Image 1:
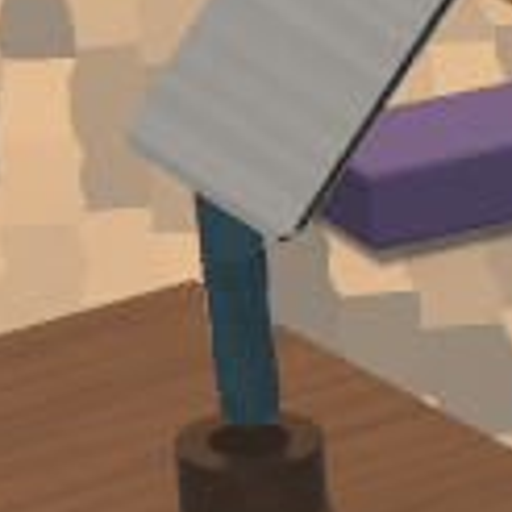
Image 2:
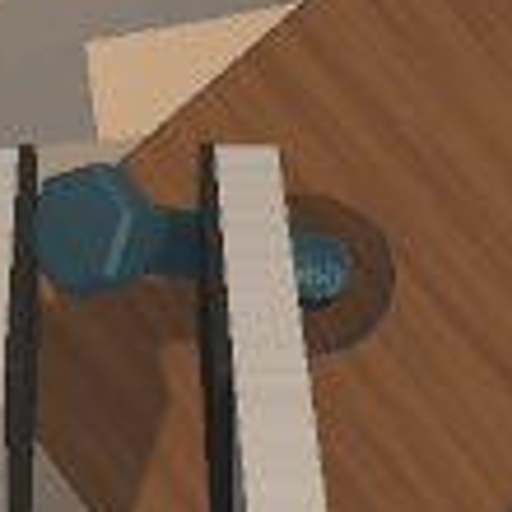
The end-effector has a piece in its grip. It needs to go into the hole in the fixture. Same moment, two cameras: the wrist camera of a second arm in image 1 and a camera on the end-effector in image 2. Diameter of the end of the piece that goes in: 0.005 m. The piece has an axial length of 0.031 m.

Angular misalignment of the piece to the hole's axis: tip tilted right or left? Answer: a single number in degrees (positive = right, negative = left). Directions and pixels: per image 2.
17.7
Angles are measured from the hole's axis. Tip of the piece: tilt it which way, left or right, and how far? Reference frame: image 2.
17.7° to the left
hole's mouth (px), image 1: (249, 439)
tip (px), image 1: (250, 407)
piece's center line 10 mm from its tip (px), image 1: (239, 309)
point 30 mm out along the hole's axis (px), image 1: (224, 72)
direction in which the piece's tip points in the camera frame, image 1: [-0.01, 0.74, 0.68]
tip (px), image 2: (323, 266)
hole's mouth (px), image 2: (303, 269)
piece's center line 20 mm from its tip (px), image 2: (171, 242)
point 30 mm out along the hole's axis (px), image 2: (192, 224)
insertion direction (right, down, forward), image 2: [0.32, 0.25, 0.92]
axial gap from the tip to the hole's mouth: 1.8 mm
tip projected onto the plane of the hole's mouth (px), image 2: (328, 269)
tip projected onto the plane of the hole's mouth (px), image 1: (252, 429)
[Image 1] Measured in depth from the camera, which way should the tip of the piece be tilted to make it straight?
Toward the camera
